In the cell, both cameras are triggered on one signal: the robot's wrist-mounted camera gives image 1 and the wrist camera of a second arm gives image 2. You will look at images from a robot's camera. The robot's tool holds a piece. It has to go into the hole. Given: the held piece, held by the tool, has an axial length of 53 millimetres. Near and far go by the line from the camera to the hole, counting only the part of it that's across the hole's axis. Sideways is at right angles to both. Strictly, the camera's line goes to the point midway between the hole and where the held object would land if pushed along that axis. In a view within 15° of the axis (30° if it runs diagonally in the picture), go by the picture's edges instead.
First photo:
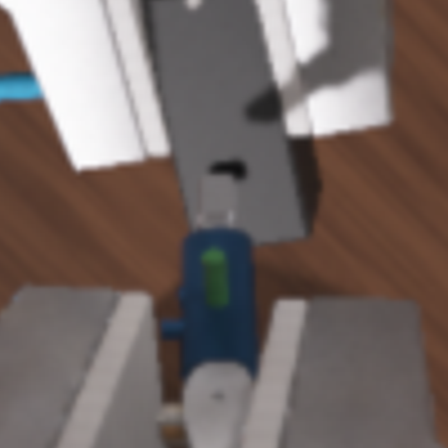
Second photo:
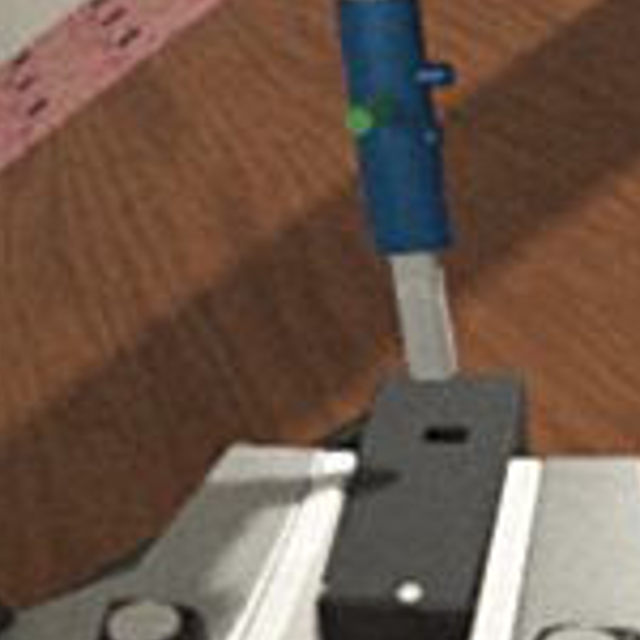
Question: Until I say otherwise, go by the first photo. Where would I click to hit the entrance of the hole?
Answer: (228, 171)

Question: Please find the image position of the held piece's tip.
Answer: (216, 182)

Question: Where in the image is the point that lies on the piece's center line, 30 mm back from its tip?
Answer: (220, 378)

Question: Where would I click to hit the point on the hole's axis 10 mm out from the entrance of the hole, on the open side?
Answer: (213, 206)

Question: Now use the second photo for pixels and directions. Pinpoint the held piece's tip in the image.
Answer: (434, 374)

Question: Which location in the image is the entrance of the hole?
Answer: (444, 433)

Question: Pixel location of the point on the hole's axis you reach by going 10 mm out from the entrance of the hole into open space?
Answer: (433, 331)

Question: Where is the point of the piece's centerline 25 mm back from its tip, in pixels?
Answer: (384, 55)

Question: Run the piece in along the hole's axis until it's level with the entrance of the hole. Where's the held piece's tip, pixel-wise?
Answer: (442, 444)

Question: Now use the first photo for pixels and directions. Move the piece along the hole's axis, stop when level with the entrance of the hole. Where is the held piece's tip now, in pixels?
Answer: (225, 159)

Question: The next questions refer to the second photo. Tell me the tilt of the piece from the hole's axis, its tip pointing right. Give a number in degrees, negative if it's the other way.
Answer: 3

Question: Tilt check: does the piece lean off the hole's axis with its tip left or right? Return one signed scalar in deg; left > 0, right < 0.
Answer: -3

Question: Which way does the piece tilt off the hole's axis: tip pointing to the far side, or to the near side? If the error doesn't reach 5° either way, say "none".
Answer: near side

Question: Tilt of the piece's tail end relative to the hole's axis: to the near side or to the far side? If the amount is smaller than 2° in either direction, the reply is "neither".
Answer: far side

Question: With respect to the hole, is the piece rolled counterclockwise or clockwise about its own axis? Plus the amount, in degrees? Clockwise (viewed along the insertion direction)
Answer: Unclear from this view: probably between 27° clockwise and 4° counterclockwise. A closer look or another angle would help.

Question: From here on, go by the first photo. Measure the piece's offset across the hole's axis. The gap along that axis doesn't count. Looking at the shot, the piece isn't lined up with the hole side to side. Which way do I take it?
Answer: Right

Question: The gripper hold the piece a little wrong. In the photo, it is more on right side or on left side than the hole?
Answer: Left side
